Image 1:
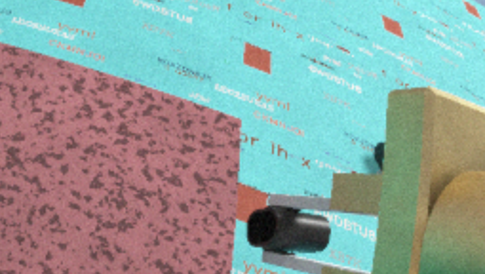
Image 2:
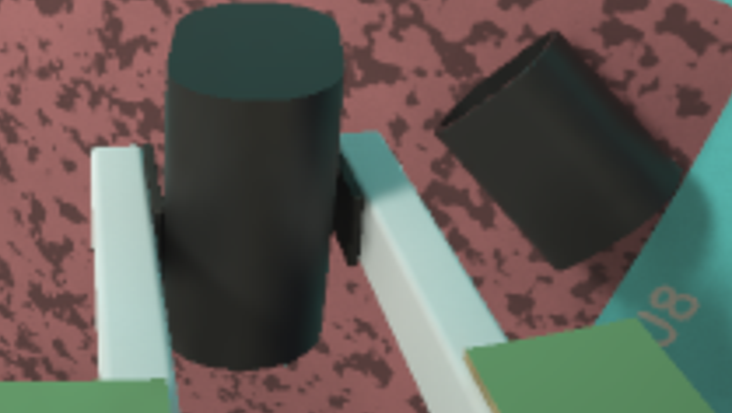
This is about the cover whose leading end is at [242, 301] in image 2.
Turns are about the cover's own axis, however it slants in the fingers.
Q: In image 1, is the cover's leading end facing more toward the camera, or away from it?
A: toward
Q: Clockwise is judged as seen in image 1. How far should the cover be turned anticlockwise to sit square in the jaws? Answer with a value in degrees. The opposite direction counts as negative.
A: -10
